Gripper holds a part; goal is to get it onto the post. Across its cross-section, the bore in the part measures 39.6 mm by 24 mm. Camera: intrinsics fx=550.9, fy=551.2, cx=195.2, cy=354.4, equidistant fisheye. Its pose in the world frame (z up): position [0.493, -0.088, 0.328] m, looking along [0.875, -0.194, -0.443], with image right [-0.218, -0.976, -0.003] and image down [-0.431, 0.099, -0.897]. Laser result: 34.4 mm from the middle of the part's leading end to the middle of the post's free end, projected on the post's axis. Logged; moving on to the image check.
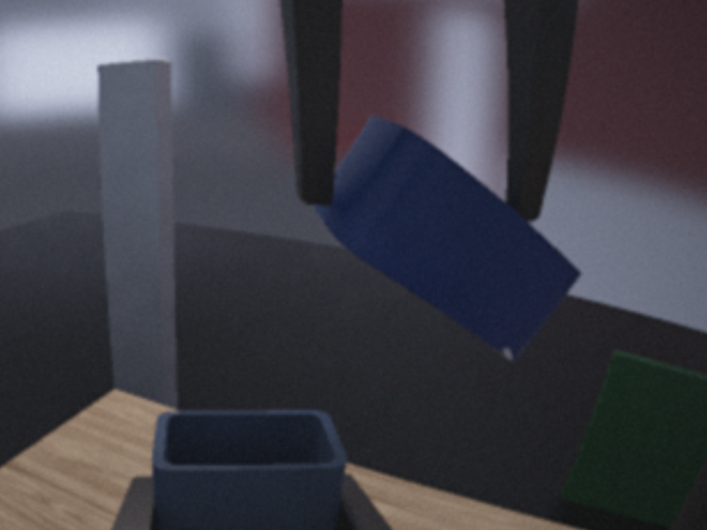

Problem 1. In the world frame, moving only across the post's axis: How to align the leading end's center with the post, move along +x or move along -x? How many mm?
9.2 mm +x
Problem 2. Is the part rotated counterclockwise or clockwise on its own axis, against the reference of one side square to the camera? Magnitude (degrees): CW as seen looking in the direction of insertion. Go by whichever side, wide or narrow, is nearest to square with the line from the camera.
29 deg counterclockwise
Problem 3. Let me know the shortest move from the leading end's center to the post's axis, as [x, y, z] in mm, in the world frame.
[9.2, 28.9, 0.0]
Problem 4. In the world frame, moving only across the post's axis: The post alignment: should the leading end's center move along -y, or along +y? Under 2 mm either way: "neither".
+y
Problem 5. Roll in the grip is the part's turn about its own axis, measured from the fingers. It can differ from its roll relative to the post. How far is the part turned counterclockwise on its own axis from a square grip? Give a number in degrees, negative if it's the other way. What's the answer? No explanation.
-2
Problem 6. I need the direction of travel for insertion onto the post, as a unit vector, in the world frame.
[-0.05, 0.01, -1.00]
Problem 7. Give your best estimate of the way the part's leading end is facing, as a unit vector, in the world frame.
[0.17, 0.46, -0.87]
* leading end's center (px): (416, 281)
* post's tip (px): (247, 437)
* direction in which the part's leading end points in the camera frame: [-0.48, 0.75, 0.45]
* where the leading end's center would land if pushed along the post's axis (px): (391, 441)
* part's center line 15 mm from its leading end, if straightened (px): (425, 200)
